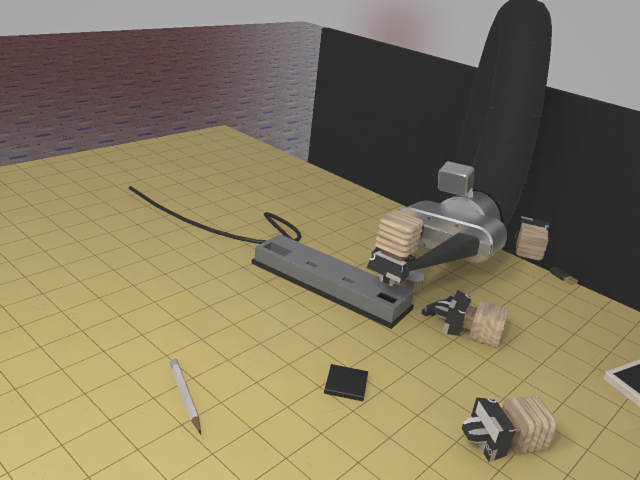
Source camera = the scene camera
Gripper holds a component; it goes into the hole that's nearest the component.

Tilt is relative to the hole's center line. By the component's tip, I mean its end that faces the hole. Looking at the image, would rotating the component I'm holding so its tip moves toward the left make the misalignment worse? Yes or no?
Yes
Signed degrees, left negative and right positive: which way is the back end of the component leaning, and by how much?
+2°
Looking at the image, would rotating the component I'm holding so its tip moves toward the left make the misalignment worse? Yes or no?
Yes
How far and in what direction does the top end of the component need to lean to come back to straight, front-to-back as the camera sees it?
2° toward the camera
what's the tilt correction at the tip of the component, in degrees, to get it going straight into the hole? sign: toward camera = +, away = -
-2°
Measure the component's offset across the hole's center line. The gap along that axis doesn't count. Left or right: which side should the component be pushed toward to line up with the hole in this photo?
right
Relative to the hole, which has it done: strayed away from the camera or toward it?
toward
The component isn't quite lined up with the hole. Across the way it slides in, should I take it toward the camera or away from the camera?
away
